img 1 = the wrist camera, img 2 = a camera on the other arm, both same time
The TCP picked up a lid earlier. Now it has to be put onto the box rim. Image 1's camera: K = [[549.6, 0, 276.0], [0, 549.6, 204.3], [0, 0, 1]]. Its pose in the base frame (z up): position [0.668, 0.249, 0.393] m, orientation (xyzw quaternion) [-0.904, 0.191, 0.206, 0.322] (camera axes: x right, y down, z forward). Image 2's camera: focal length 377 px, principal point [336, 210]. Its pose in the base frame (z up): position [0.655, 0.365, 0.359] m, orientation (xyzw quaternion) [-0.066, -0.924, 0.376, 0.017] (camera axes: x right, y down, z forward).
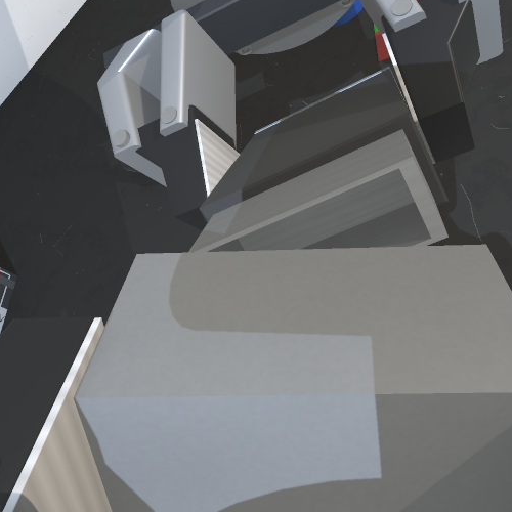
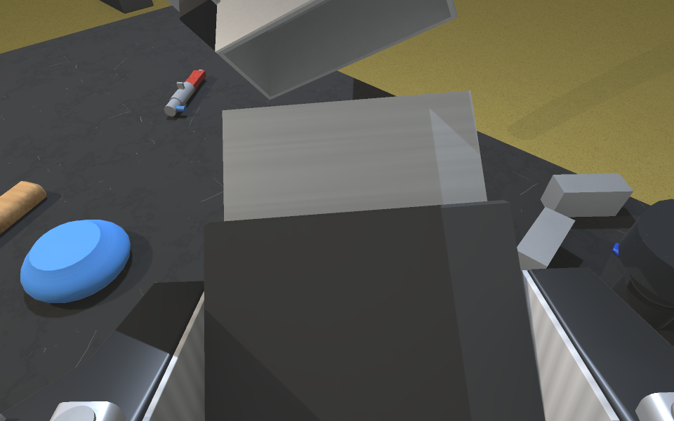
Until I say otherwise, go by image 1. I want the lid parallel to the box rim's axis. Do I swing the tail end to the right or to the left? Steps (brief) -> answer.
Leading end at [310, 302]
20 mm back along its center line: [314, 423]
If it were straight, that would be at [295, 399]
The difference has a component of 22.9 px to the right
At about 9.45 px/mm, that's 22.9 / 9.45 = 2.4 mm
Its tail end leans asin(2.4 / 20) = 7° that way, so its leading end points to the left
Final answer: Left
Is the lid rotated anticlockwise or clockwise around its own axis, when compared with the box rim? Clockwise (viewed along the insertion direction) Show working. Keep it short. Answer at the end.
Across its leading end, its midline runs from [149, 306] to [476, 298]
Matched to the box rim, that would run from [174, 355] to [469, 240]
So it's rolled about 25° clockwise
Final answer: Clockwise
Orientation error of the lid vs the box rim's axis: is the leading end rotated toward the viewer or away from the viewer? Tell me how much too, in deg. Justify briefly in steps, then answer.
If it were straight, the lid would be seen about 31° from end-on
It's seen about 40° from end-on
Its tail end leans 40 - 31 = 9° away from the viewer, so its leading end points toward the viewer
Final answer: 9° toward
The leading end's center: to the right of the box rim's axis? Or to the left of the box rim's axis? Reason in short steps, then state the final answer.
Leading end at [310, 302], box rim at [312, 246]
Gap along the axis ≈ 18.2 mm
Pushed straight on, it lands at [318, 247]
Its miss has a component of 6.8 px to the right
Scale that way ≈ 5.9 px/mm
Offset = 6.8 / 5.9 = 1.2 mm
Final answer: Right
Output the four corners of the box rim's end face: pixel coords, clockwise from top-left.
[186, 255], [412, 156], [448, 237], [227, 322]
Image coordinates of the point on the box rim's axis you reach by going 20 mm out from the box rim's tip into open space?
[300, 307]
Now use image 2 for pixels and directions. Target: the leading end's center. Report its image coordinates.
[334, 35]
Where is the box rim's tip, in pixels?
[346, 119]
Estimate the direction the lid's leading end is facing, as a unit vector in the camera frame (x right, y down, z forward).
[0.08, 0.93, -0.37]
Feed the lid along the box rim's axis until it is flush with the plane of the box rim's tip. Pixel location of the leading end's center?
[341, 121]
